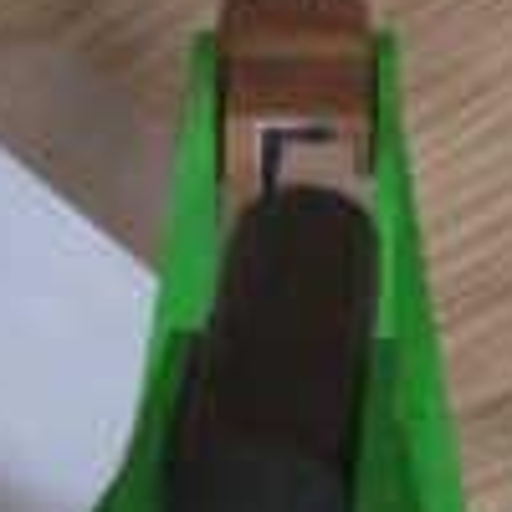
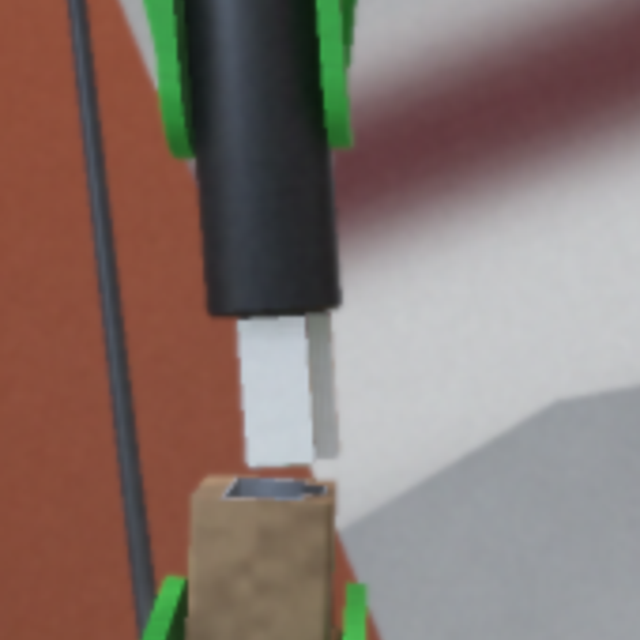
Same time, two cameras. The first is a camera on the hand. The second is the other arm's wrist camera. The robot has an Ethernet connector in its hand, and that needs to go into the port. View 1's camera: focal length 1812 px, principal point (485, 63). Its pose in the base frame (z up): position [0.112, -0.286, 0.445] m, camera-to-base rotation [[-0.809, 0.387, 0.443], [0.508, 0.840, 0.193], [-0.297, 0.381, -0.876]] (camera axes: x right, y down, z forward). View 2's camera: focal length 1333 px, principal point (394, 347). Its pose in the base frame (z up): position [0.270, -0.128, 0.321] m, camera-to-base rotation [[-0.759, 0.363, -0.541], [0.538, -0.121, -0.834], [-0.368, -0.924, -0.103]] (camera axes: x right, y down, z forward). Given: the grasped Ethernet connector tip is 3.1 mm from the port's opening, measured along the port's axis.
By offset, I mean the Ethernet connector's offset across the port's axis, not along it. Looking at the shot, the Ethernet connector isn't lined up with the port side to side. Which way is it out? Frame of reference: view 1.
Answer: Right

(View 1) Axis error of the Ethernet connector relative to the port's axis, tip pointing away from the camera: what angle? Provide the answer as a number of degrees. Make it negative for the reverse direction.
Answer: 1.5

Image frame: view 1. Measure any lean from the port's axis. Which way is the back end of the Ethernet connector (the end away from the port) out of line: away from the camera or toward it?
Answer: Toward it
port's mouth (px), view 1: (298, 183)
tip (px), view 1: (318, 196)
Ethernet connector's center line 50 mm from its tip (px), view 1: (265, 486)
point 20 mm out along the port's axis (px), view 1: (302, 279)
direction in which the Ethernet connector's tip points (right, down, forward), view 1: [-0.01, -0.35, 0.94]
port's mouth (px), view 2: (267, 488)
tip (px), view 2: (286, 459)
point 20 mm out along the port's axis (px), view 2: (273, 294)
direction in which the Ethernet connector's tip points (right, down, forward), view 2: [0.07, 1.00, 0.04]
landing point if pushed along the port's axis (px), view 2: (285, 489)
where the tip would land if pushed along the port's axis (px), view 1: (317, 183)
